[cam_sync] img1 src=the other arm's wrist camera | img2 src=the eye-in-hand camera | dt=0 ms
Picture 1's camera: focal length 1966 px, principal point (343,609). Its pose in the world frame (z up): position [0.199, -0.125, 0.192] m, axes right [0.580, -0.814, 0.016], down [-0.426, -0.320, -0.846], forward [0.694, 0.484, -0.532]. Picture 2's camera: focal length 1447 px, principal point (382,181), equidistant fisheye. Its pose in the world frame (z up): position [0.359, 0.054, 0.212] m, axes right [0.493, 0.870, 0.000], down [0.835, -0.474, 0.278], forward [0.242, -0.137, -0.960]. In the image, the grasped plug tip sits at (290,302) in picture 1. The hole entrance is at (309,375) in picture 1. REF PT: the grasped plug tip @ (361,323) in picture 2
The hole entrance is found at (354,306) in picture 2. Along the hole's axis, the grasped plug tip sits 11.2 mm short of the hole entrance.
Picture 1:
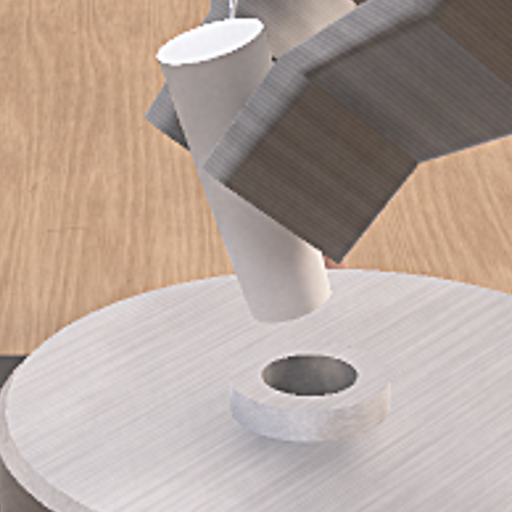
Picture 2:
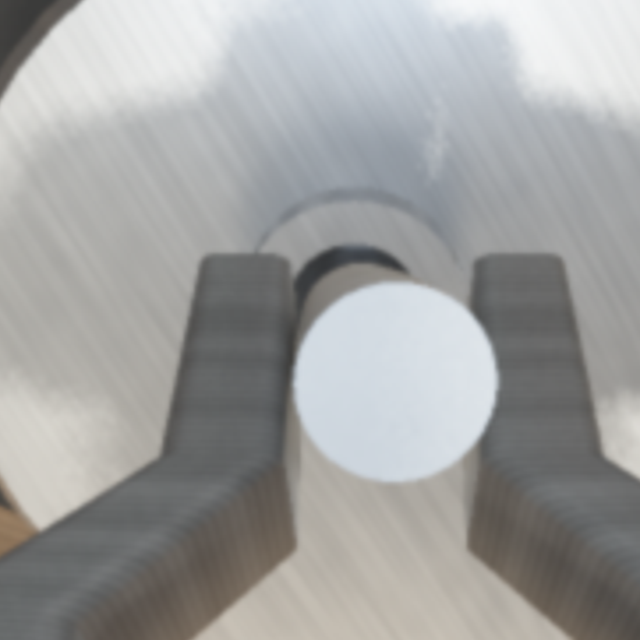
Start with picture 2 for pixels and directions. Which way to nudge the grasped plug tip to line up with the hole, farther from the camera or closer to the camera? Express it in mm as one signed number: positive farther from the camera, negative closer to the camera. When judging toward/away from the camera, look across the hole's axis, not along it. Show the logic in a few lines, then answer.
Picture 2: tip at (361,323), hole at (354,306)
Picture 1: tip at (290,302), hole at (309,375)
Let g be the gap along the axis, d the offset away from picture 2's camera, and s the offset to the right in picture 2
s ≈ 0.8 mm
In picture 2 it looks 1.6 mm out along the axis: 0.36 g + 0.93 d - 0.01 s = 1.6
In picture 1 it looks 10.1 mm out along the axis: 0.9 g + 0.16 d + 0.4 s = 10.1
Solving: g = 11.3 mm, d = -2.7 mm
=> 2.7
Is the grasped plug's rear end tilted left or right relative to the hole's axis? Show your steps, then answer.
Tip at (361,323)
30 mm back along its center line: (386,366)
If it were straight, that would be at (356,467)
The difference has a component of 25.4 px right
At about 13.18 px/mm, that's 25.4 / 13.18 = 1.9 mm
Its rear end leans asin(1.9 / 30) = 4° that way, so its tip points left
=> right
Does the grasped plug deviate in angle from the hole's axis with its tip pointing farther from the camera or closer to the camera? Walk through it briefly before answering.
If it were straight, the grasped plug would be seen about 22° from end-on
It's seen about 7° from end-on
Its rear end leans 22 - 7 = 15° closer to the camera, so its tip points farther from the camera
=> farther
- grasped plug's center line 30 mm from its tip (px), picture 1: (228,100)
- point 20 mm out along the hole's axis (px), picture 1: (310,242)
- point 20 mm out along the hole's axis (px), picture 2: (350,384)
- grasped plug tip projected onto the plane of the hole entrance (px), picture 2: (363,283)
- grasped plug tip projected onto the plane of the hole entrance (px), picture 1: (290,375)
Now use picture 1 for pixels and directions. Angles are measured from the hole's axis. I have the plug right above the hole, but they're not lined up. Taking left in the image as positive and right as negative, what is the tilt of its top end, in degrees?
16°
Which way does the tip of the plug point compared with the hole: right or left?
Right
